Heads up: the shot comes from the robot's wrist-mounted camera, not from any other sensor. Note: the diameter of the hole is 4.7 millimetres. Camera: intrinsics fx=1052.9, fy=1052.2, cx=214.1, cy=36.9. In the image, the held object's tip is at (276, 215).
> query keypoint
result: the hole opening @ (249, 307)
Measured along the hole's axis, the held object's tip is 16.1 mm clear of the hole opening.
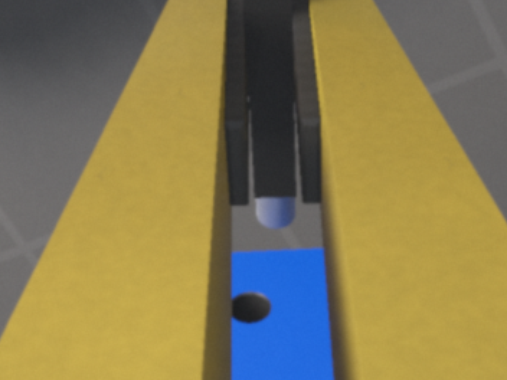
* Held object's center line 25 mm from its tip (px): (268, 14)
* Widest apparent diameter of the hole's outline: 40 px
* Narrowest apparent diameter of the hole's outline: 29 px
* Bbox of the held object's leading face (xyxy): [256, 203, 295, 229]
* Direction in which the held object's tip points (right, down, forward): [0.06, 0.85, 0.53]
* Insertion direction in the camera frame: [0.07, 0.86, 0.51]
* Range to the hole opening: 12.7 cm
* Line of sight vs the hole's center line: 45 degrees
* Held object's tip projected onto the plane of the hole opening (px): (281, 324)
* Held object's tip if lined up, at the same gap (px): (242, 199)

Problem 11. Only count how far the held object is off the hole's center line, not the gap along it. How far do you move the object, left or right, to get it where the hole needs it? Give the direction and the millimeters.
3.5 mm left

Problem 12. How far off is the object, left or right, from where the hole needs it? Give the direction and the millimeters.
3.5 mm right

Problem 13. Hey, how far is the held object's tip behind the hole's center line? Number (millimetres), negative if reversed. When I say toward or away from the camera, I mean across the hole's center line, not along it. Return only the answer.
-2.9

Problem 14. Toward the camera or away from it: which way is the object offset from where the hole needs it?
Toward

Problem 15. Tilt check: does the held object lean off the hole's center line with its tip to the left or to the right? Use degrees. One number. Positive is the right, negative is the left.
0

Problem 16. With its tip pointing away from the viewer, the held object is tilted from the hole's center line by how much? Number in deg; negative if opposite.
1
